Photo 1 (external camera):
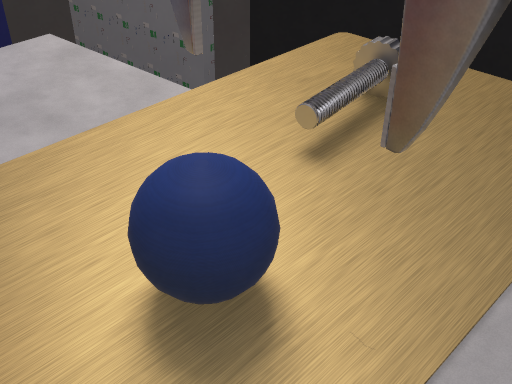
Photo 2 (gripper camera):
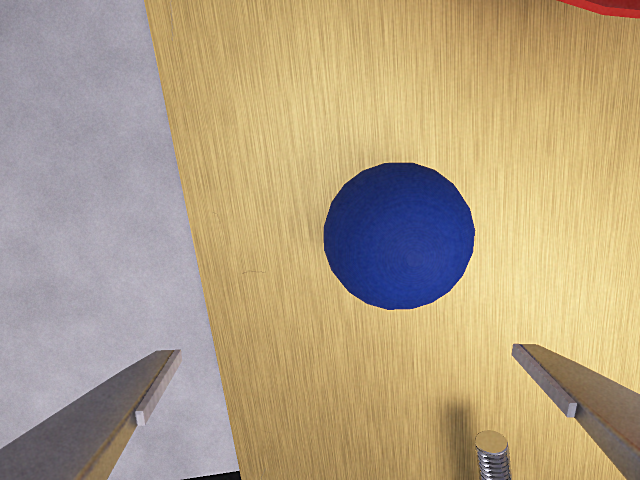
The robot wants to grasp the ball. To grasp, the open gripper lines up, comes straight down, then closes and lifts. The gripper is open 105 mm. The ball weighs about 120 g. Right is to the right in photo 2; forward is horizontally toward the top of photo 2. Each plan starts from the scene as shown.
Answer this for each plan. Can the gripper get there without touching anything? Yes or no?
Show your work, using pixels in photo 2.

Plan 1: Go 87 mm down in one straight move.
Path of the gripper's tip: (347, 351) to (333, 263)
Height above the table: 113 mm to 26 mm
After 54 mm, a finger hits the ball at (454, 282).
Answer: No

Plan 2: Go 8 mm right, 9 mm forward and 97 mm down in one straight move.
Path of the gripper's tip: (347, 351) to (347, 241)
Height above the table: 113 mm to 16 mm
After 56 mm, a finger hits the ball at (464, 269).
Answer: No

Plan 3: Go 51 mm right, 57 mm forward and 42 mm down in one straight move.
Path of the gripper's tip: (347, 351) to (472, 160)
Height above the table: 113 mm to 71 mm
Nothing is in the way.
Answer: Yes

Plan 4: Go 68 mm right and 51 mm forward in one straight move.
Path of the gripper's tip: (347, 351) to (590, 190)
Height above the table: 113 mm to 113 mm
Nothing is in the way.
Answer: Yes

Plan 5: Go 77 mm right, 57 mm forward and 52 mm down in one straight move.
Path of the gripper's tip: (347, 351) to (525, 157)
Height above the table: 113 mm to 61 mm
Nothing is in the way.
Answer: Yes
